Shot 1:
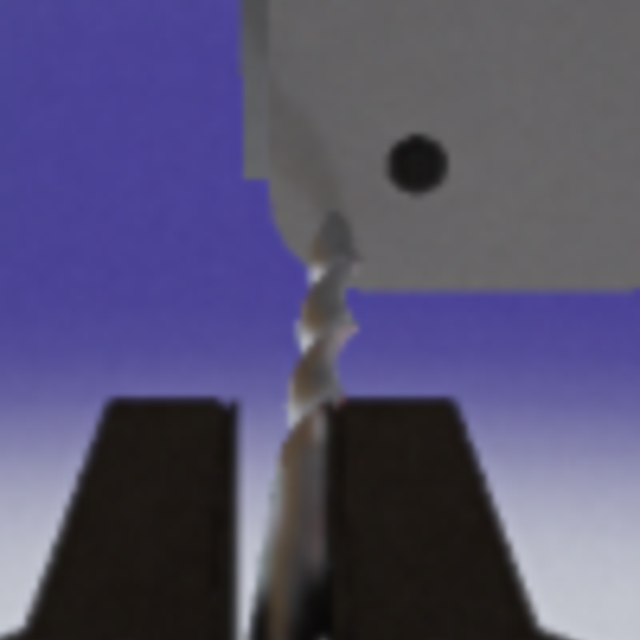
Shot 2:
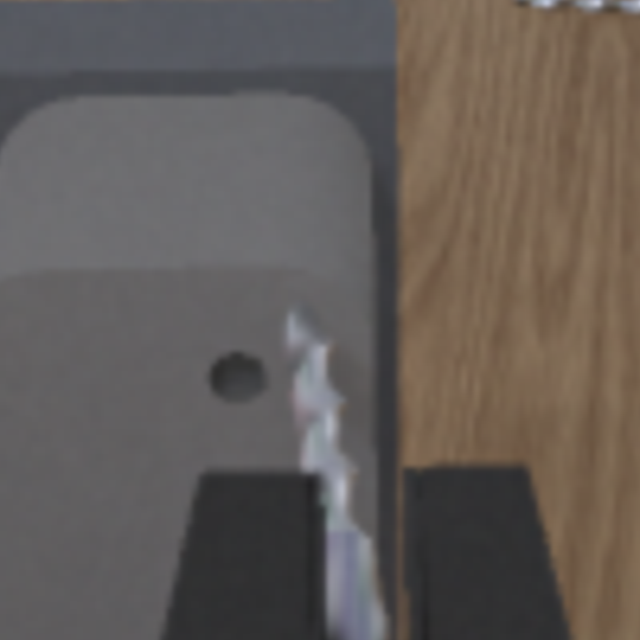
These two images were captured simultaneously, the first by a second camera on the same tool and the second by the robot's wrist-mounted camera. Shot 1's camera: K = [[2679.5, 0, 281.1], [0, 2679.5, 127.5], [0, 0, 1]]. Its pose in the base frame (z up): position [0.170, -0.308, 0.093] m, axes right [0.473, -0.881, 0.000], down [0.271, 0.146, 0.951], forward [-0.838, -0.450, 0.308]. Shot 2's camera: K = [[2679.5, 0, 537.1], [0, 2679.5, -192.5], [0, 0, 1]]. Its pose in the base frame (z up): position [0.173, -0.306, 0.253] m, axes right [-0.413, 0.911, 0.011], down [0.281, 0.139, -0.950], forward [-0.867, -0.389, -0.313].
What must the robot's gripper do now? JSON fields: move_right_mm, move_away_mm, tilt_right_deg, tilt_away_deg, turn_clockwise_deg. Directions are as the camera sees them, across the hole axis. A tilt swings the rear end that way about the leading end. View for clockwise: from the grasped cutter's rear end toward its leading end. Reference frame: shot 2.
{"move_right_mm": -4.8, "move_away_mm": 5.1, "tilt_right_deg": -4, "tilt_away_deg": 5, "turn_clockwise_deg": 0}
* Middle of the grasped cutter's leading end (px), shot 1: [340, 235]
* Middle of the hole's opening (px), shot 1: [417, 165]
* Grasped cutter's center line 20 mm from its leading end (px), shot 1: [321, 374]
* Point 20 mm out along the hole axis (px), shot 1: [433, 271]
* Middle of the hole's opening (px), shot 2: [237, 378]
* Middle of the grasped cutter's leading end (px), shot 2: [307, 323]
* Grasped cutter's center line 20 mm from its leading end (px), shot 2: [326, 451]
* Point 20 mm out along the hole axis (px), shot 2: [226, 534]
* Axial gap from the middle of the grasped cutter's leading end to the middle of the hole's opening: 0.8 mm
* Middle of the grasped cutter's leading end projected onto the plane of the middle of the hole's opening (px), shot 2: [307, 318]
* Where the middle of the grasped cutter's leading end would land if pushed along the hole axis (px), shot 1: [340, 231]
